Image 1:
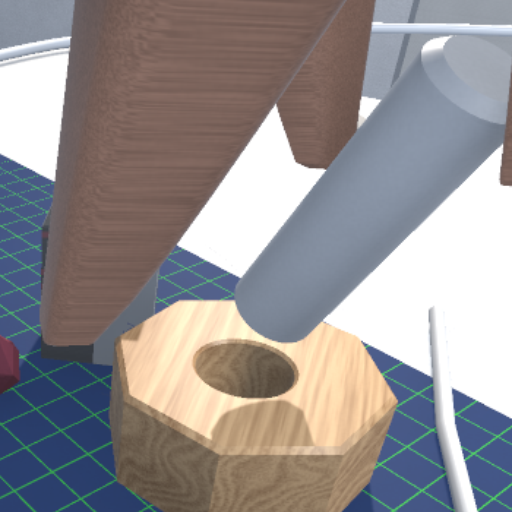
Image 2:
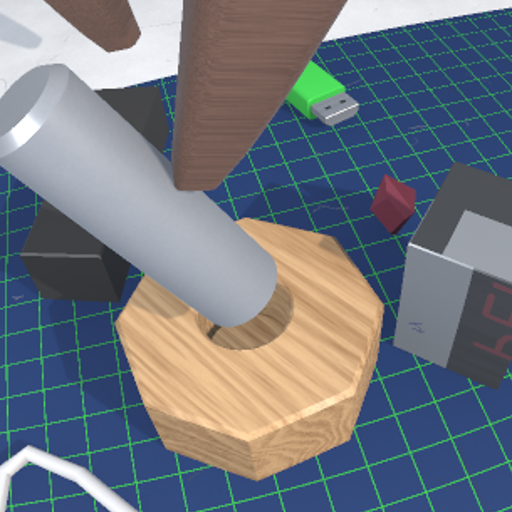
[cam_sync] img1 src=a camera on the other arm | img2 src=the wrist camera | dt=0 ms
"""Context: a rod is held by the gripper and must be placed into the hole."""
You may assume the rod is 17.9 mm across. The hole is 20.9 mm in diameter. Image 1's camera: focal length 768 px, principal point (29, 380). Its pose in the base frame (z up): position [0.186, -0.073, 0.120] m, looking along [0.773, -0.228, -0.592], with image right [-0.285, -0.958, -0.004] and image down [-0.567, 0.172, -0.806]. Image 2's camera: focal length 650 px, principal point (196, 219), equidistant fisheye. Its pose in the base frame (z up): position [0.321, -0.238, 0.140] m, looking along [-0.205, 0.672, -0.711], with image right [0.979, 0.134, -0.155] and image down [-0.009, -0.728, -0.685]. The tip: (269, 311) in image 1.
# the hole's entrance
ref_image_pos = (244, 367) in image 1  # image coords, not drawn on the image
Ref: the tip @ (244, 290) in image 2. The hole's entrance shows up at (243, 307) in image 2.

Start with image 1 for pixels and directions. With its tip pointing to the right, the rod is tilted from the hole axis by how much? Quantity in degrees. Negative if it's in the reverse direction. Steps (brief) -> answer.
Tip at (269, 311)
50 mm back along its center line: (432, 129)
If it were straight, that would be at (322, 59)
The difference has a component of 117.7 px to the right
At about 6.6 px/mm, that's 117.7 / 6.6 = 17.8 mm
Its top leans asin(17.8 / 50) = 21° that way, so its tip points to the left
Final answer: -21
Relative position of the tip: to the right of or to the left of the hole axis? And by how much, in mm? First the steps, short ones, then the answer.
Tip at (269, 311), hole at (244, 367)
Gap along the axis ≈ 12.1 mm
Pushed straight in, it lands at (259, 359)
Its miss has a component of 12.6 px to the right
Scale that way ≈ 4.8 px/mm
Offset = 12.6 / 4.8 = 2.6 mm
Final answer: 2.6 mm right
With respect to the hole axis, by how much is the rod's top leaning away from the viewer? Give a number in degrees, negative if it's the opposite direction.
-18
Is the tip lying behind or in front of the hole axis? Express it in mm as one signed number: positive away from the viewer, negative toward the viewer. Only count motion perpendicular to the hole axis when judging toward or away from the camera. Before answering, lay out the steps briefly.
Image 1: tip at (269, 311), hole at (244, 367)
Image 2: tip at (244, 290), hole at (243, 307)
Let g be the gap along the axis, d the offset away from image 1's camera, and s the offset to the right in image 1
s ≈ 2.6 mm
In image 1 it looks 12.3 mm out along the axis: 0.83 g + 0.56 d - 0.01 s = 12.3
In image 2 it looks 3.3 mm out along the axis: 0.59 g - 0.61 d - 0.53 s = 3.3
Solving: g = 12.1 mm, d = 4.1 mm
Final answer: 4.1
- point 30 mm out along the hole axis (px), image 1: (270, 239)
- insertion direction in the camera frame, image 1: [0.00, 0.81, 0.59]
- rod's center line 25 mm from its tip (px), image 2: (167, 227)
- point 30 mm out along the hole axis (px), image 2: (227, 213)
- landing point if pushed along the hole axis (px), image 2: (249, 324)
